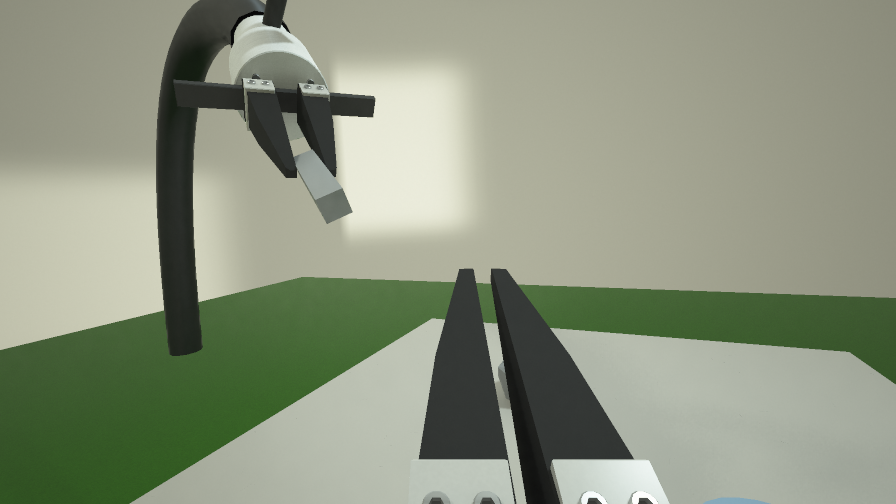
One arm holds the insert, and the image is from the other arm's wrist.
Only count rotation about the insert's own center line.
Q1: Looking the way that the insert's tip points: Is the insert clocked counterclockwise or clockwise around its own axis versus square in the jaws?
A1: Clockwise
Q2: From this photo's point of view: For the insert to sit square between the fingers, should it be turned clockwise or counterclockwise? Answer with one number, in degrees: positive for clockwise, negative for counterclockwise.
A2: 23.5
